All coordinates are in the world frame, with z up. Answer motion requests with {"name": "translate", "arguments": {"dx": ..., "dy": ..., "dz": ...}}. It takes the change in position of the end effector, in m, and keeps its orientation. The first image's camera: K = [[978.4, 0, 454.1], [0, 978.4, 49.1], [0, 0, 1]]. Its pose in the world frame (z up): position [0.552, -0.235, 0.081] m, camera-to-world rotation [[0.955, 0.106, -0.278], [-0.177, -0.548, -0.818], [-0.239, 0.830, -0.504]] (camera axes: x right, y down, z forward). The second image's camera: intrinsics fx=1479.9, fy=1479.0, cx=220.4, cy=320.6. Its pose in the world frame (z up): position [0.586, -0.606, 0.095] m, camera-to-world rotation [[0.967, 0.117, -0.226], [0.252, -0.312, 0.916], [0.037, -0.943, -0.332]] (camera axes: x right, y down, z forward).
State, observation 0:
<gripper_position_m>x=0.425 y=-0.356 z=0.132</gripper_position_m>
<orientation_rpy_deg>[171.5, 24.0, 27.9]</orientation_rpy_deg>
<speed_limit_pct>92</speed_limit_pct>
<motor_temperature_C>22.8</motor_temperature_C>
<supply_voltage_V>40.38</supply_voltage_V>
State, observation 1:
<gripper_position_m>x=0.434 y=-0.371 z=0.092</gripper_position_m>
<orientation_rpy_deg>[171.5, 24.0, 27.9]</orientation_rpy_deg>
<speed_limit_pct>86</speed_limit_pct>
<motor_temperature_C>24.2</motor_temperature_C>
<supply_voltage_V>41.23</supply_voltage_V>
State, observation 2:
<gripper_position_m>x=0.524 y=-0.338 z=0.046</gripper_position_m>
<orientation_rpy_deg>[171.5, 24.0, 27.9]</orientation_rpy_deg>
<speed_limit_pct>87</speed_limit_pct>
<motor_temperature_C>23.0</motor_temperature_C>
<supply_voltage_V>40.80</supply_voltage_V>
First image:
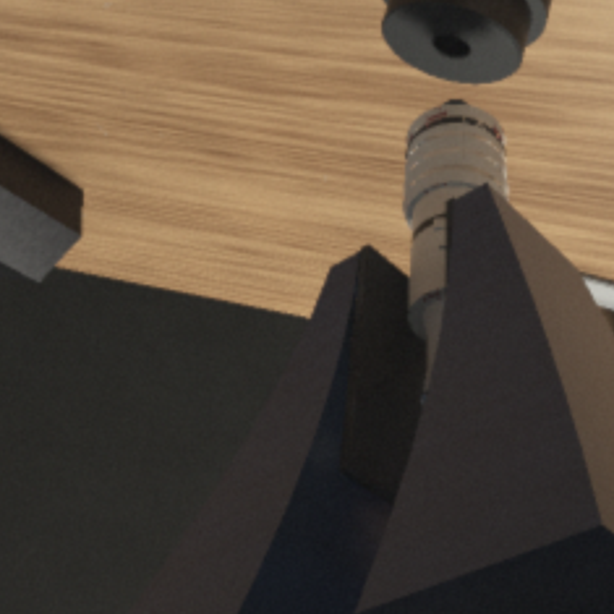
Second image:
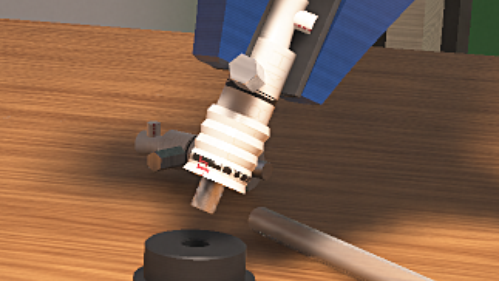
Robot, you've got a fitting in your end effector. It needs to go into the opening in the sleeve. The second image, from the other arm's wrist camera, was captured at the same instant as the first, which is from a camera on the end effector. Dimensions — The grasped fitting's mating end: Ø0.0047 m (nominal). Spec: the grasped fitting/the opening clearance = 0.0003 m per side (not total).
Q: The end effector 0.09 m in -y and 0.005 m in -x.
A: {"name": "translate", "arguments": {"dx": -0.005, "dy": -0.090, "dz": 0.000}}
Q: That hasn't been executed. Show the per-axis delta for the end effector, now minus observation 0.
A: x=0.099 y=0.018 z=-0.086
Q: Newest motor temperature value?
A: 23.0 C
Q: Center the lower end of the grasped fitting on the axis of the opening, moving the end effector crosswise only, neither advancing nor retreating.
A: {"name": "translate", "arguments": {"dx": -0.002, "dy": 0.004, "dz": 0.000}}
